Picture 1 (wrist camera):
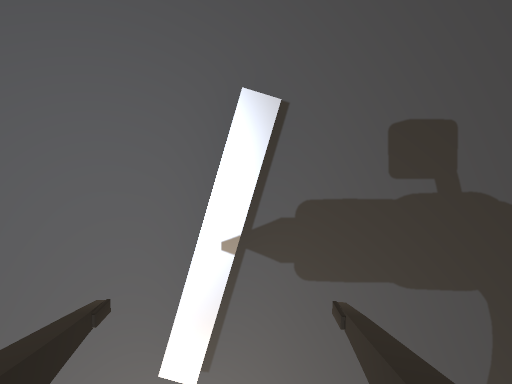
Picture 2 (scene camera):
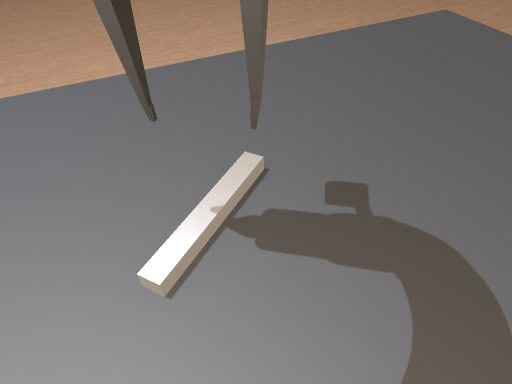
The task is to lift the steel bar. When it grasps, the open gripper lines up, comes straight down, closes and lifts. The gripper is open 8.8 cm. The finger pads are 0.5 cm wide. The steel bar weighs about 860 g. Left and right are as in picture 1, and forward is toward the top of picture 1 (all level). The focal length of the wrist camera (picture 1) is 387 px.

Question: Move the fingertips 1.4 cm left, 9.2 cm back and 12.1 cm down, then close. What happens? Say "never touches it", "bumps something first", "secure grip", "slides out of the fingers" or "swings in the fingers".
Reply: swings in the fingers

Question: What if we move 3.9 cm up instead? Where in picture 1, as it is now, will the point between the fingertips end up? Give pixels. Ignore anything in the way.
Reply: [213, 355]

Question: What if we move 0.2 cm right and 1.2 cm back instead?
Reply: [227, 334]

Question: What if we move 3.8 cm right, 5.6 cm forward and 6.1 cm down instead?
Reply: [298, 164]

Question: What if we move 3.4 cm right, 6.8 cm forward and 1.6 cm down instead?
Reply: [302, 137]

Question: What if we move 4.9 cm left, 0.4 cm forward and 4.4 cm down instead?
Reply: [130, 266]

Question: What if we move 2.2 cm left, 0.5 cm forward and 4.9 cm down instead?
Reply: [186, 261]

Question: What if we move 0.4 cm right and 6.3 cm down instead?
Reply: [237, 264]
